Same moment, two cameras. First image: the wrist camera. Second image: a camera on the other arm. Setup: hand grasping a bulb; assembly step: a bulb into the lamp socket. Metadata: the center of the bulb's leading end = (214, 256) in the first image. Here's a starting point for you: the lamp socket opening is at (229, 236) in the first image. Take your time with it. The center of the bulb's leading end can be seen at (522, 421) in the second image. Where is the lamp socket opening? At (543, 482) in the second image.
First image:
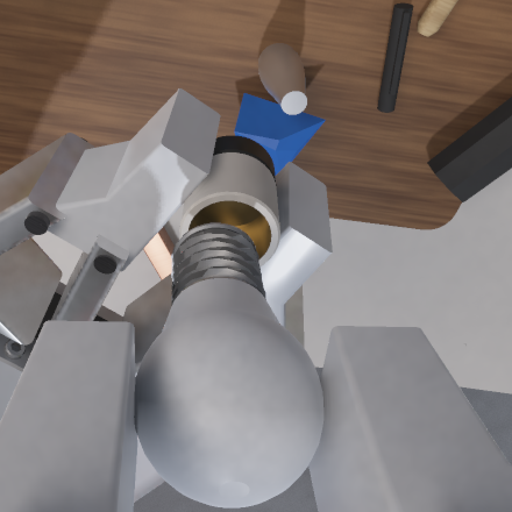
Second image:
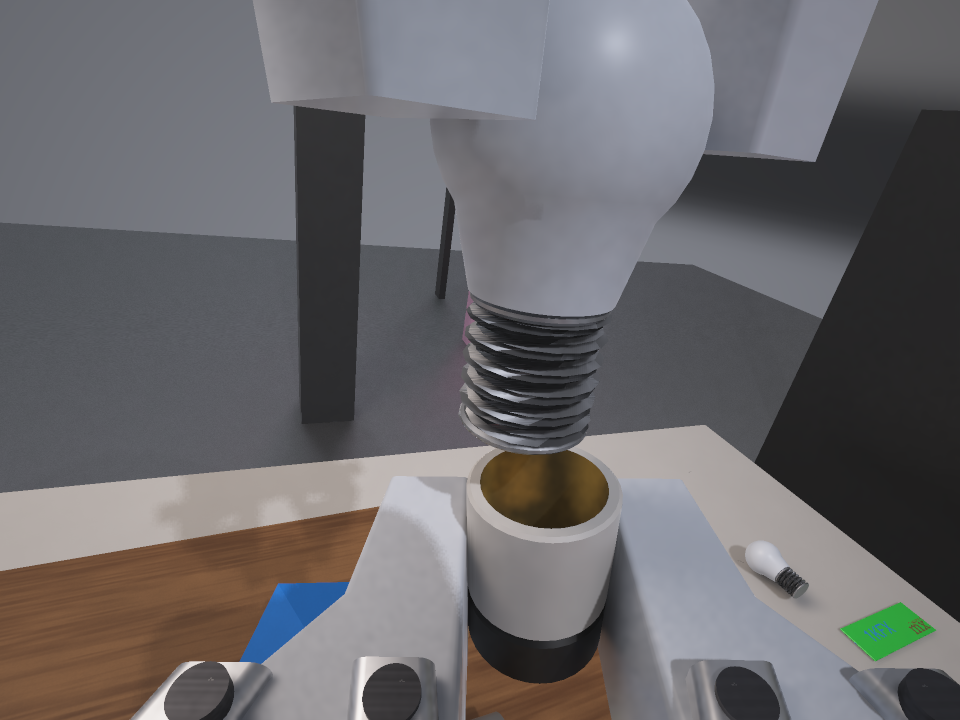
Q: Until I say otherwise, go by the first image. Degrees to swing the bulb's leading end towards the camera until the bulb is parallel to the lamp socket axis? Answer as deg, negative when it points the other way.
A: -0.6
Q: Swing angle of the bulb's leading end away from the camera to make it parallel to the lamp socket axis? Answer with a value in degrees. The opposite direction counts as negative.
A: 0.6
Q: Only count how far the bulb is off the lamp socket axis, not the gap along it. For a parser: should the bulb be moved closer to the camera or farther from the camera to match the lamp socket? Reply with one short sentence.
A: It should be moved farther from the camera.
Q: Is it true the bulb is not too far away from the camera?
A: Yes
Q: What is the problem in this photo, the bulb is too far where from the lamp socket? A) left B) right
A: A
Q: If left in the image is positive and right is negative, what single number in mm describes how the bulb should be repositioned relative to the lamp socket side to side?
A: -2.3 mm
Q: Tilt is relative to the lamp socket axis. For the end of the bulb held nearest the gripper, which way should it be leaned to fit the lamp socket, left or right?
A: left
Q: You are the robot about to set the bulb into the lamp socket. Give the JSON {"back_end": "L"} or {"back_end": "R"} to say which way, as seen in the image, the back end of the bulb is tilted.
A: {"back_end": "R"}
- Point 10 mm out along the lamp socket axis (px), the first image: (227, 272)
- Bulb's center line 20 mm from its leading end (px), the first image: (222, 348)
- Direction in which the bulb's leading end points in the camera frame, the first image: [0.02, -0.54, 0.84]
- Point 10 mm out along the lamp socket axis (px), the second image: (549, 405)
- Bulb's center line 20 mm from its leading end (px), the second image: (550, 228)
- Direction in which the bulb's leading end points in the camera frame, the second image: [-0.09, 0.91, 0.40]
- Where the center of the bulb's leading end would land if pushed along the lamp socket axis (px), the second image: (519, 481)
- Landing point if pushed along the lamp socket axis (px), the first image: (216, 228)
